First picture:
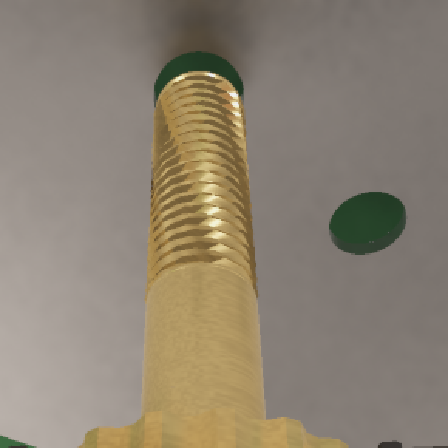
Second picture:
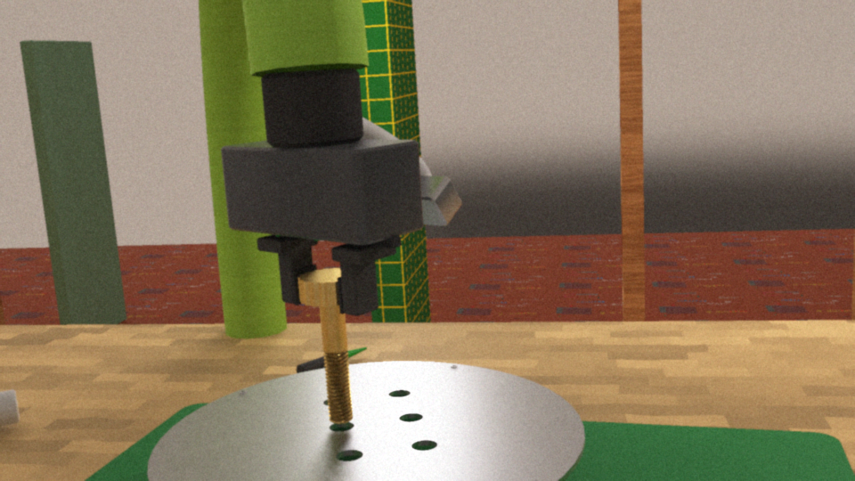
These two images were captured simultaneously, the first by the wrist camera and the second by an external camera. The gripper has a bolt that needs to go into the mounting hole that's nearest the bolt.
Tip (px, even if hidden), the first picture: (199,113)
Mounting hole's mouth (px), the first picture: (198,97)
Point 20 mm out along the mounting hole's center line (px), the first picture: (199,165)
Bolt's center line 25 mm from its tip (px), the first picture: (200,204)
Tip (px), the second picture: (341,419)
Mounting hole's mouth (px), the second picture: (341,426)
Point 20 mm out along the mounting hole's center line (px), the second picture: (339,396)
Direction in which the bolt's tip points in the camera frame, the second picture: [0.06, 0.98, 0.20]
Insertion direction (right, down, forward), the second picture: [0.06, 0.98, 0.20]
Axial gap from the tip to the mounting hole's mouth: 5 mm
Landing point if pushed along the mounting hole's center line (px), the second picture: (341,426)
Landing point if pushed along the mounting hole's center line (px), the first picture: (199,97)
